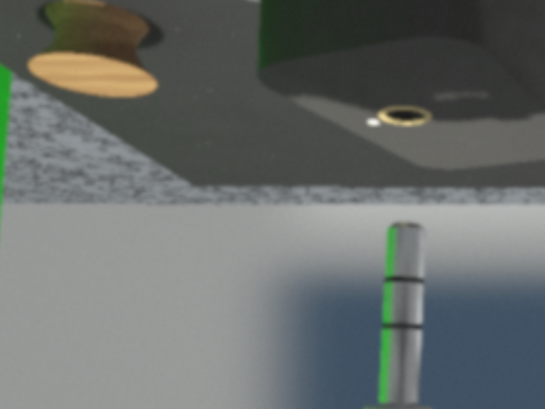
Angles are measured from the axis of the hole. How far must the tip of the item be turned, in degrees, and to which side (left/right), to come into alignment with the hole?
2 degrees, left

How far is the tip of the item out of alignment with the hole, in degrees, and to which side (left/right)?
2 degrees, right
